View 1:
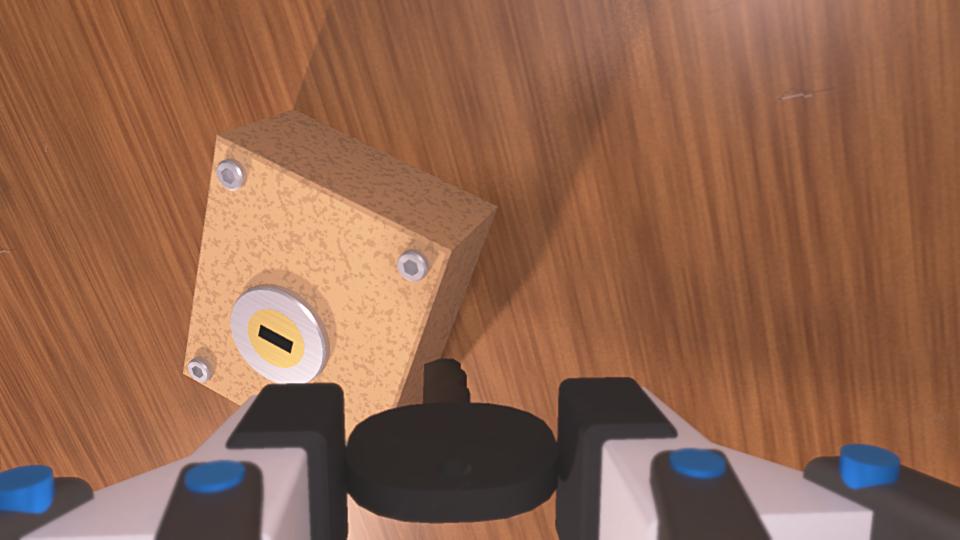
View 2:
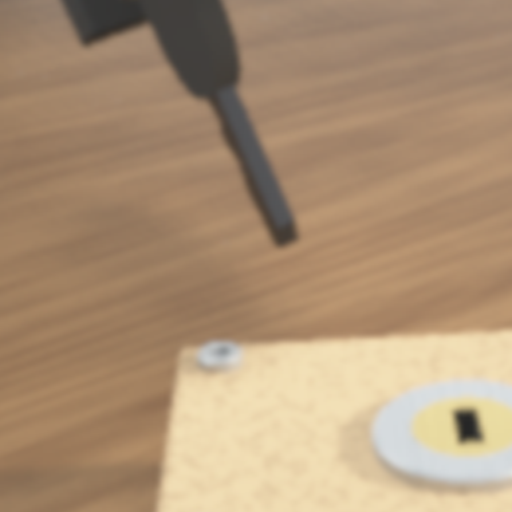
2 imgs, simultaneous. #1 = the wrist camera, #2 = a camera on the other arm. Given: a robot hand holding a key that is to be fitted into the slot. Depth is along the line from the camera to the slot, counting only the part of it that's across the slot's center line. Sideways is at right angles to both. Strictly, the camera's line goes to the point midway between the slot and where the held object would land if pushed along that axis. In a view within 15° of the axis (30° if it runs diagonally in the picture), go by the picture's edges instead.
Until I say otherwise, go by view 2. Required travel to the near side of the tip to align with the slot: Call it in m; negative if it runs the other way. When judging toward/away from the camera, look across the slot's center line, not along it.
0.036
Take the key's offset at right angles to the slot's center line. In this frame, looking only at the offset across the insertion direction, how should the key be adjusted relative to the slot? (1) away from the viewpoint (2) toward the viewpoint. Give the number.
2
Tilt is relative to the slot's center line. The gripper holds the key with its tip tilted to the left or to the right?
The tip is tilted to the right.
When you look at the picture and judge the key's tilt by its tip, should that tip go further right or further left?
The tip should go further left.
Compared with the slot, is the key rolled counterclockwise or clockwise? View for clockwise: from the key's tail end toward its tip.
counterclockwise
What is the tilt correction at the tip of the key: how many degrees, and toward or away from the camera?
18° away from the camera
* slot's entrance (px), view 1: (275, 338)
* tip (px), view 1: (446, 366)
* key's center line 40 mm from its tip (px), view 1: (453, 472)
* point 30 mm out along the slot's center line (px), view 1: (171, 422)
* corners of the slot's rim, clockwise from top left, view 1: (260, 324), (293, 341), (290, 353), (258, 336)
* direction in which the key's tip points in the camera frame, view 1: [-0.07, -0.18, 0.98]
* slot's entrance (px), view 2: (467, 425)
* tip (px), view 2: (288, 244)
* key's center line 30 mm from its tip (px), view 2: (196, 40)
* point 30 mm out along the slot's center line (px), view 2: (469, 192)
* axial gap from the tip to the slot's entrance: 0.008 m
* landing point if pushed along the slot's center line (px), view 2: (291, 298)
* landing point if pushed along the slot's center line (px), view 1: (463, 343)
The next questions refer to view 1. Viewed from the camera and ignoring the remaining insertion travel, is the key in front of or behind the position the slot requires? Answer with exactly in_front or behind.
in_front
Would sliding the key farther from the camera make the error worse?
No
